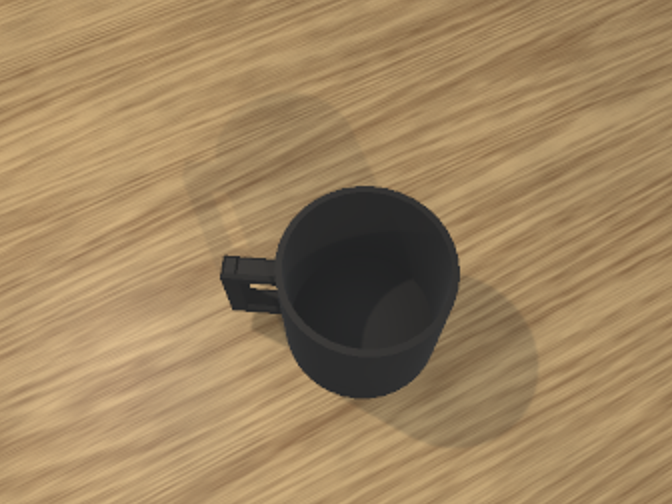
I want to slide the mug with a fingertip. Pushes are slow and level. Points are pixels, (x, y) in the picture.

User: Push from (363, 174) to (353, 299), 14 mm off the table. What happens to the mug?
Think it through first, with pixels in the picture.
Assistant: In the picture, it goes mostly down.
The center of mass is at (352, 301). Projected to the push's height, it's at (351, 313).
The push's line passes through the center of mass.
Pushing down, through the center of mass, slides it with almost no turn.
Answer: It slides along with almost no turn.
